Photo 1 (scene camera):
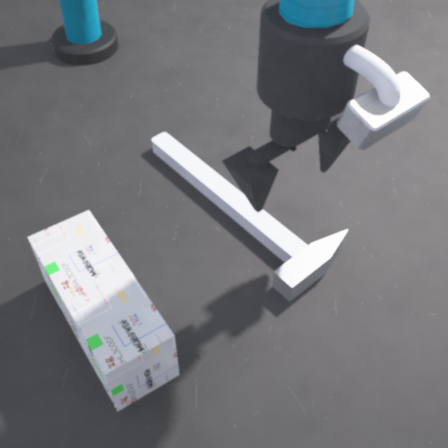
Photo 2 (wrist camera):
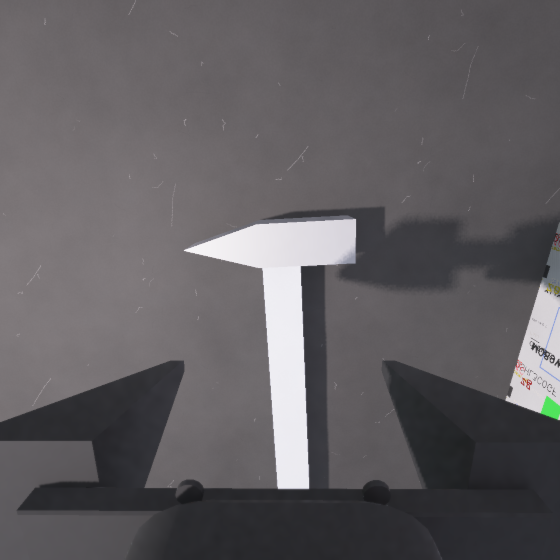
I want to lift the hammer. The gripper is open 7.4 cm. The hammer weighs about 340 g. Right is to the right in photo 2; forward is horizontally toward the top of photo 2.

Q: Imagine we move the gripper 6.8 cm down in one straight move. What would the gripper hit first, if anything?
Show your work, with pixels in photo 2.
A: Path of the gripper's tip: [282, 365] to [282, 304]
Height above the table: 8.4 cm to 1.6 cm
Nothing is in the way.
Answer: Nothing

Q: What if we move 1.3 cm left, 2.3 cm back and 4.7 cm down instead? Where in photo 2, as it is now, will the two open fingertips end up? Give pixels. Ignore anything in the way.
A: [187, 359] and [328, 359]

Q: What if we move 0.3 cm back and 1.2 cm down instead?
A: [193, 356] and [373, 356]

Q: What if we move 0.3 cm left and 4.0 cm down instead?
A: [199, 324] and [351, 324]

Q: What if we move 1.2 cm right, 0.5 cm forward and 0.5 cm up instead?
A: [212, 360] and [419, 360]

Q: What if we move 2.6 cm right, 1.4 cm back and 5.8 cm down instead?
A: [262, 335] and [397, 335]

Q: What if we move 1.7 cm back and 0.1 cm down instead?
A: [188, 401] and [377, 401]

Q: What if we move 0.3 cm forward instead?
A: [183, 357] and [382, 358]

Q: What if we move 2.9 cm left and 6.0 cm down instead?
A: [161, 309] and [297, 309]
